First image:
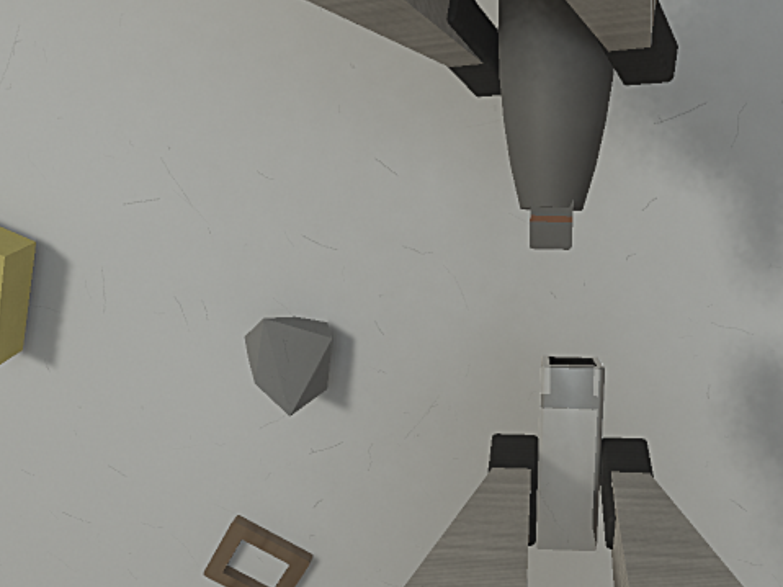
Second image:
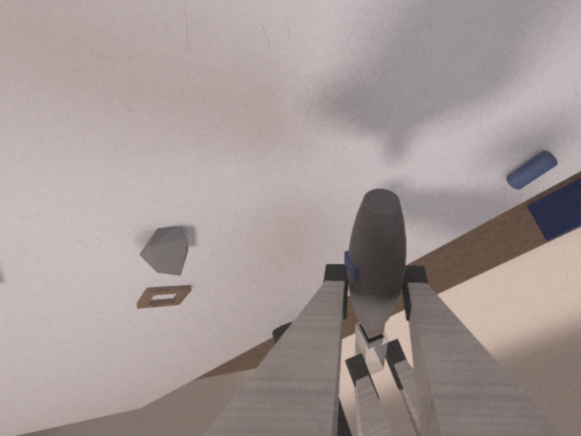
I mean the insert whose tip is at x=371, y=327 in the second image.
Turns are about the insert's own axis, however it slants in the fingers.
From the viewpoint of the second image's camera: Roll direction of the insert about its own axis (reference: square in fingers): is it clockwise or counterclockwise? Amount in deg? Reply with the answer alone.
counterclockwise, 25 deg
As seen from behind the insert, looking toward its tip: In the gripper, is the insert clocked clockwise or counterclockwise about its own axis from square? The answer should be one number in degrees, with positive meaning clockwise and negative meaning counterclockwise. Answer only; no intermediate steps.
-25
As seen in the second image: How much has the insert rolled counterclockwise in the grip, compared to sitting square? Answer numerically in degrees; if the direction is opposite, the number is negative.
+25
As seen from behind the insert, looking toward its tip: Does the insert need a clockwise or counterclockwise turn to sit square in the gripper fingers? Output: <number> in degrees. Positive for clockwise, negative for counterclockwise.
+25
